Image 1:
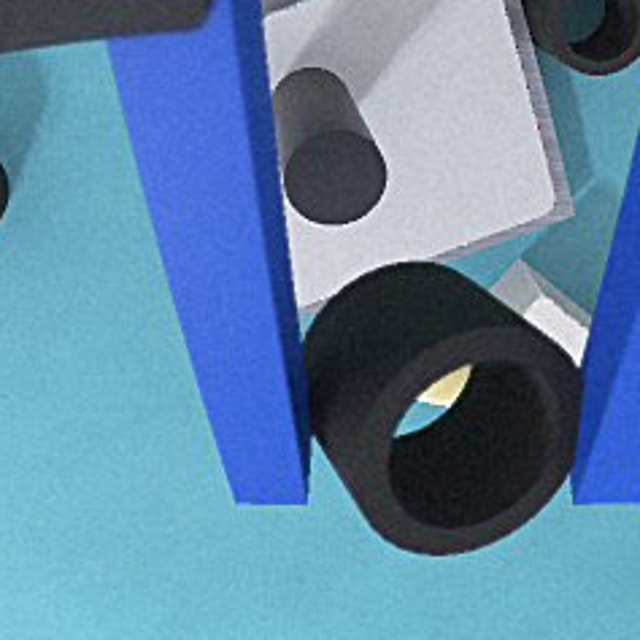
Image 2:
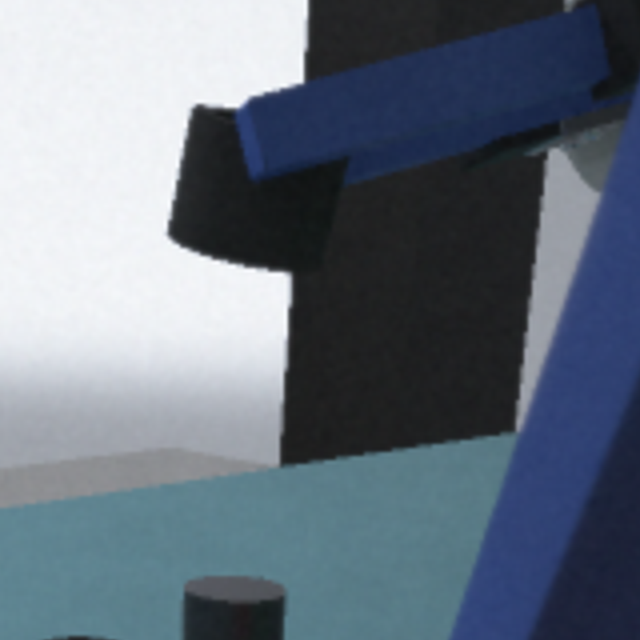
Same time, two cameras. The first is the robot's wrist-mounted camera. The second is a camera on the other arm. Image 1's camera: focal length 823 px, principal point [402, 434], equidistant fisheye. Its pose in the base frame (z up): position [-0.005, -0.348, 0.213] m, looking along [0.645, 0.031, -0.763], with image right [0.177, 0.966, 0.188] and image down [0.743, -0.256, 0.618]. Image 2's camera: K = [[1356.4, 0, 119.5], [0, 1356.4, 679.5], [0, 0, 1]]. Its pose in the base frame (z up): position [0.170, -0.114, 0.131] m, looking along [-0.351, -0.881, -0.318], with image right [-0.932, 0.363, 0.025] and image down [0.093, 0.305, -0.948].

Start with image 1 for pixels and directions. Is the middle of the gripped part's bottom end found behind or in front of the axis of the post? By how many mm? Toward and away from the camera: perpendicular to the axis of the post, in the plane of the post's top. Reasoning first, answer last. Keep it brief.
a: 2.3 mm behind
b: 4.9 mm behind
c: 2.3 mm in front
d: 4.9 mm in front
Image 1: leading end at [400, 365], post at [335, 178]
Image 2: leading end at [243, 251], post at [235, 588]
Let g be the gap along the axis, d the offset away from image 1's camera, and s the offset to the right in image 1
s ≈ 0.2 mm
In image 1 it looks 25.2 mm out along the axis: 0.37 g + 0.93 d = 25.2
In image 2 it looks 60.2 mm out along the axis: 0.97 g - 0.13 d - 0.21 s = 60.2
Solving: g = 62.4 mm, d = 2.3 mm
=> a

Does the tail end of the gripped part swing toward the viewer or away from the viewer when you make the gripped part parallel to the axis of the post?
away

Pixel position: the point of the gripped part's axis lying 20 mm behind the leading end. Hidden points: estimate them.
[470, 441]

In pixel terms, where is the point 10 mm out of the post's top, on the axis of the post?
[342, 197]

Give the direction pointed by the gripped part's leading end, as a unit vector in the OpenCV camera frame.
[-0.38, -0.48, 0.79]

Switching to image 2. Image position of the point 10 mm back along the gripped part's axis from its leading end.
[256, 193]

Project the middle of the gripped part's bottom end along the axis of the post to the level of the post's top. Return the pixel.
[226, 589]

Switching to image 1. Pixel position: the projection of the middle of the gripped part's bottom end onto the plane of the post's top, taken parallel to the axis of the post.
[340, 187]
